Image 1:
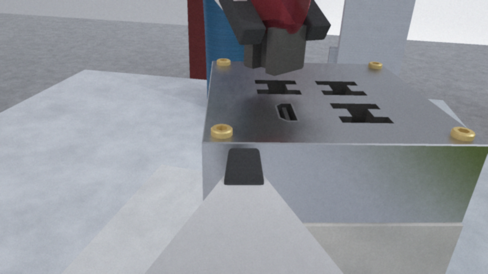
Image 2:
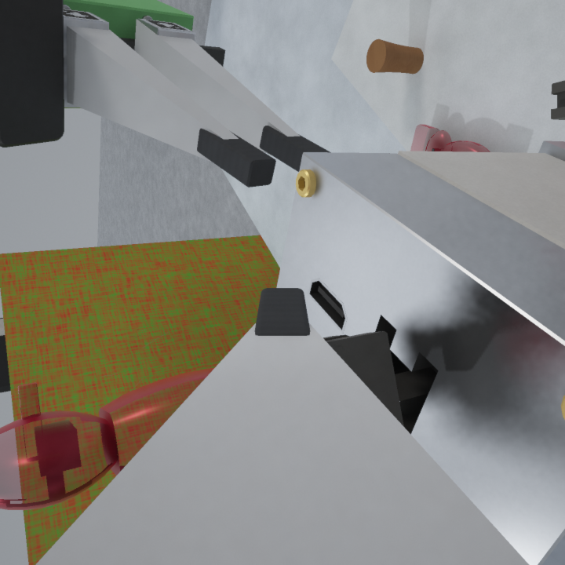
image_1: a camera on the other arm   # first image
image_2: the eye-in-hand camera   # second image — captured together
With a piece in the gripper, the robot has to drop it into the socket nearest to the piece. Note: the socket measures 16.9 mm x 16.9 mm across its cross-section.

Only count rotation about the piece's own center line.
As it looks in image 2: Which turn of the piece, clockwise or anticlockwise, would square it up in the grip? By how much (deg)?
Clockwise, 19.7 degrees
